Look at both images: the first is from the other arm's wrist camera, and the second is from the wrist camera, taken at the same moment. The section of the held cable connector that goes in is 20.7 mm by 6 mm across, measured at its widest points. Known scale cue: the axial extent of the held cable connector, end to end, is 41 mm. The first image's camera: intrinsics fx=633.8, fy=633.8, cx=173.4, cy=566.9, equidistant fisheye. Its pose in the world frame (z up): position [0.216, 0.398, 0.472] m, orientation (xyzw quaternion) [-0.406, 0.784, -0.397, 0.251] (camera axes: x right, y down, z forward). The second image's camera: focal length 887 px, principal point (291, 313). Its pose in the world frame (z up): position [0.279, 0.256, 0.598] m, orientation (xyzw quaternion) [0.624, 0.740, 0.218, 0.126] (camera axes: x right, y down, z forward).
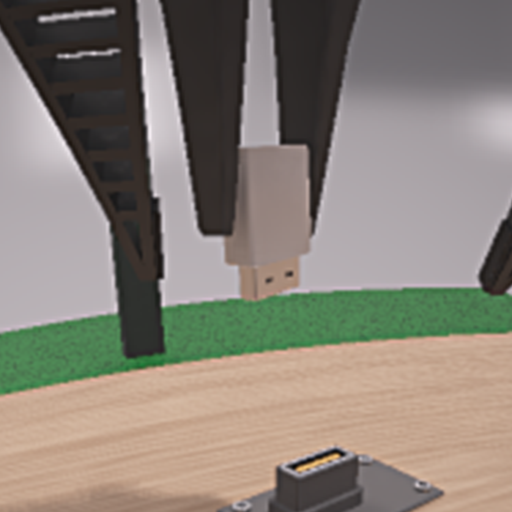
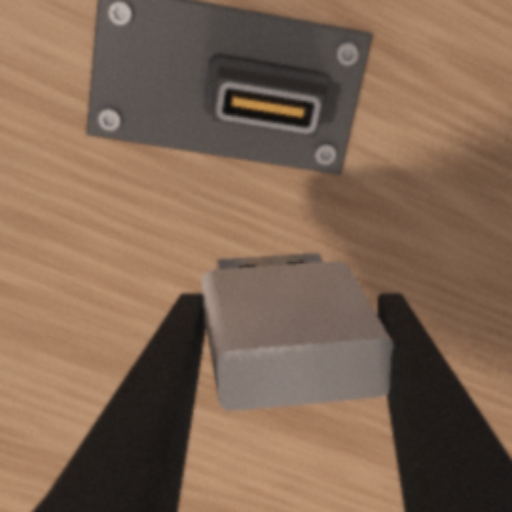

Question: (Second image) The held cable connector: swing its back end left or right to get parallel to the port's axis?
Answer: Left
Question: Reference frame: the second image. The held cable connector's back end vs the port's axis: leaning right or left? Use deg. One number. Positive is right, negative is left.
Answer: 4.9
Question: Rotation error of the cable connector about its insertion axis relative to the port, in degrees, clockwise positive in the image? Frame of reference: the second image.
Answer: -10.9
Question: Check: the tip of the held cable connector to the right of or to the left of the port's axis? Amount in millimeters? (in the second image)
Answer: Left, 6 mm
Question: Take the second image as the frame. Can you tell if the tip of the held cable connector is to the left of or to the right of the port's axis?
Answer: Left
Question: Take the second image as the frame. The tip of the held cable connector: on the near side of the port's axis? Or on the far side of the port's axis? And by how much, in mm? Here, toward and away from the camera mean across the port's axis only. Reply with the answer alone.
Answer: Far side, 18 mm
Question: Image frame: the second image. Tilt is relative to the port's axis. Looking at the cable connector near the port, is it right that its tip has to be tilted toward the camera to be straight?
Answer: Yes
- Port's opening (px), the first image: (318, 460)
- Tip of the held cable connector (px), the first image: (271, 291)
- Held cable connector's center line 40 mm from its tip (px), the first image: (263, 151)
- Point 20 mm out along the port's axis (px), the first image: (320, 393)
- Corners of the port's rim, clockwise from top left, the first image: (283, 466), (335, 447), (351, 454), (299, 474)
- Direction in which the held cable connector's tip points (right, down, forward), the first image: [0.10, 0.77, 0.63]
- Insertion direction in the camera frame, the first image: [0.07, 0.83, 0.56]
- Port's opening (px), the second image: (268, 108)
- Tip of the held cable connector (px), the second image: (268, 269)
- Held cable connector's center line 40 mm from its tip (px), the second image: (305, 370)
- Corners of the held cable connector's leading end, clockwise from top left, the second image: (215, 259), (320, 251), (320, 279), (216, 287)
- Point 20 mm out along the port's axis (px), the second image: (274, 134)
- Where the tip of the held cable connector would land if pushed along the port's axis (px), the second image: (256, 186)
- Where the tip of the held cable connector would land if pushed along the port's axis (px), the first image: (273, 440)
